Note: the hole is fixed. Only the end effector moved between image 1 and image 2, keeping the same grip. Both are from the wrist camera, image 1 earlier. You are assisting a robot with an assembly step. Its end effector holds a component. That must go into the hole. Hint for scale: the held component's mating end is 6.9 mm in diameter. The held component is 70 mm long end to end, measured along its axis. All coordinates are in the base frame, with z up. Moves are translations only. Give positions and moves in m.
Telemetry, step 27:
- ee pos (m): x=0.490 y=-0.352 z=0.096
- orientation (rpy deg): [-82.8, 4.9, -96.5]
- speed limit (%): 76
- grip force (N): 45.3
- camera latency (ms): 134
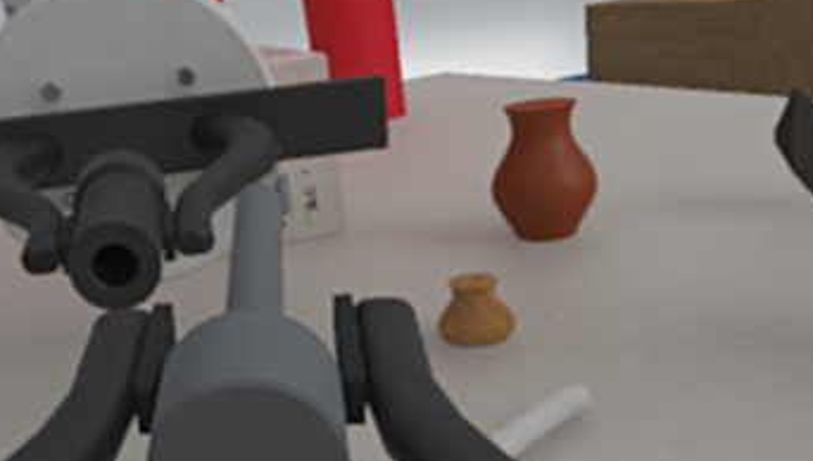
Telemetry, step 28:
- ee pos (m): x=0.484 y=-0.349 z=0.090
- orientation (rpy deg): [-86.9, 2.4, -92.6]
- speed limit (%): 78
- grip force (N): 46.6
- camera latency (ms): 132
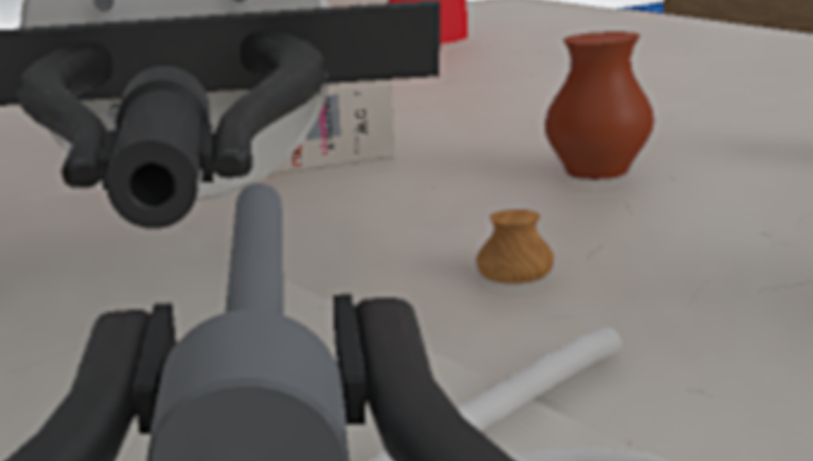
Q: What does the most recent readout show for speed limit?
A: 78%
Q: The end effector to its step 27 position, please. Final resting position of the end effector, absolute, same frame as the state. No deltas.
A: x=0.490 y=-0.352 z=0.096
